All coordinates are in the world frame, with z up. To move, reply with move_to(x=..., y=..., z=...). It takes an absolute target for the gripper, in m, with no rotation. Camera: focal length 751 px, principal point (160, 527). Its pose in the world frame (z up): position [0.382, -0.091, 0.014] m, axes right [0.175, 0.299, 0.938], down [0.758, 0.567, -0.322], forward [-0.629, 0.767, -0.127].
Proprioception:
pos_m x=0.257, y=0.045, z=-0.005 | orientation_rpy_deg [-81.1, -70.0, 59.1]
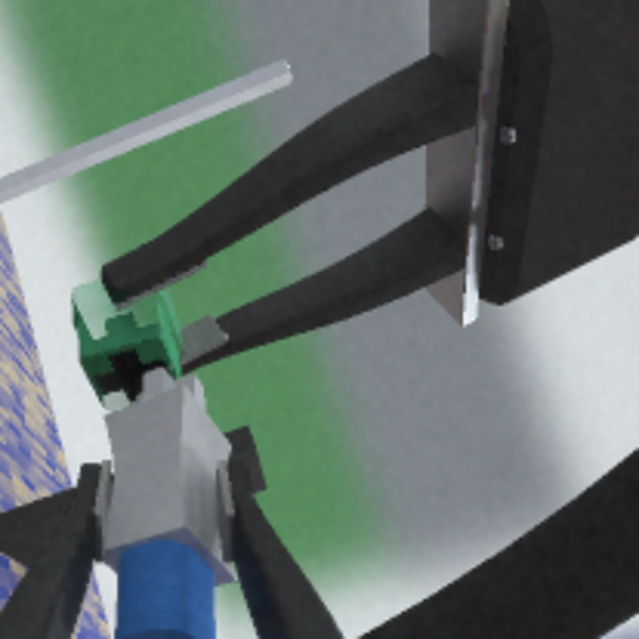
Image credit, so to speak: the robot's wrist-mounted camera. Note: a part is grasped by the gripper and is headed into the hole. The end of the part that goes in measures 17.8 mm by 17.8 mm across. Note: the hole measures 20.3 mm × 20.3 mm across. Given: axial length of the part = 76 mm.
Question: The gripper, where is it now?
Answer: x=0.257, y=0.045, z=-0.005
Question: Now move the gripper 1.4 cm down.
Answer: move_to(x=0.257, y=0.045, z=-0.019)
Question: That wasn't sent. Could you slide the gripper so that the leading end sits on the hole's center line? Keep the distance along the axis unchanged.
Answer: move_to(x=0.255, y=0.048, z=-0.016)
